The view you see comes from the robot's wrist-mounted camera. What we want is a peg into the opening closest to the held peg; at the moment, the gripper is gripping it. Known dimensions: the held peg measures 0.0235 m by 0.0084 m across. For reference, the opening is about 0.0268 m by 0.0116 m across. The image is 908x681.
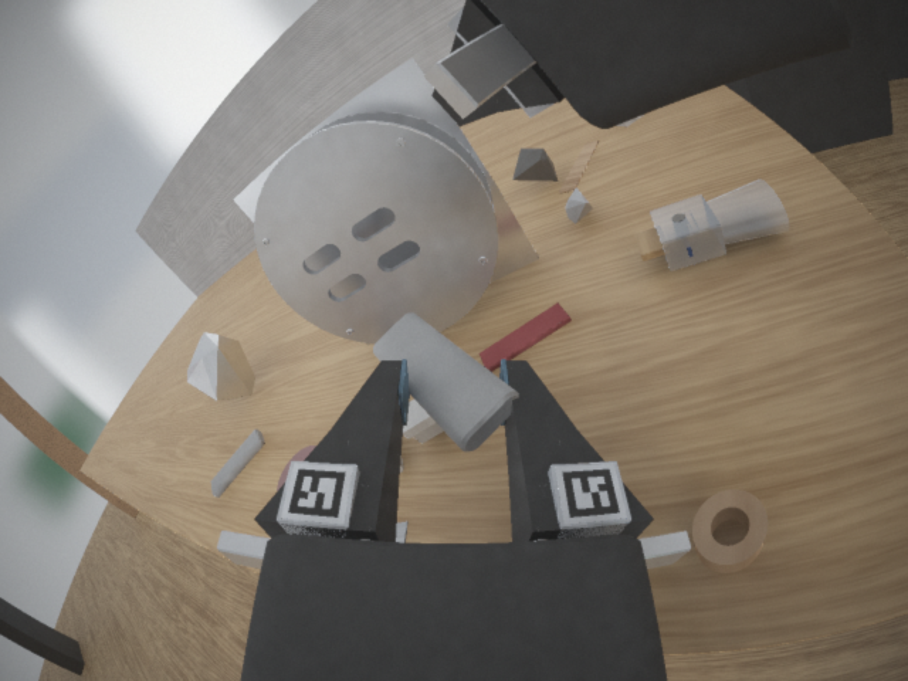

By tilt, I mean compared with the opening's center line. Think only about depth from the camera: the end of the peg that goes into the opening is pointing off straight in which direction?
Away from the camera

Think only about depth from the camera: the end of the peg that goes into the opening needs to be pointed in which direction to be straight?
Toward the camera

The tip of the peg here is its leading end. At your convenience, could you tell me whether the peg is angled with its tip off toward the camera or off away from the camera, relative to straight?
Away

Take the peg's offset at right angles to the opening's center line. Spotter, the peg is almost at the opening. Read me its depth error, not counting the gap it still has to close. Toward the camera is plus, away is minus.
+4.6 mm

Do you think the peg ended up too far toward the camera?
Yes

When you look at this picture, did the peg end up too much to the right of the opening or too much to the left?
right

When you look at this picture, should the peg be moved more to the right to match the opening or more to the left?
left

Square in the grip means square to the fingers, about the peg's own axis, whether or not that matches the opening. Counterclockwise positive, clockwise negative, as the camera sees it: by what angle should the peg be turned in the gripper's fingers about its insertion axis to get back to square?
-33.5°

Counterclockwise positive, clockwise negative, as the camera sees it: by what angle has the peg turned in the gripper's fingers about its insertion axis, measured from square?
33.5°

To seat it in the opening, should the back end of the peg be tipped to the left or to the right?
left

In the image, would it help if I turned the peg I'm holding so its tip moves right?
Yes

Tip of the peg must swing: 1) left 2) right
2
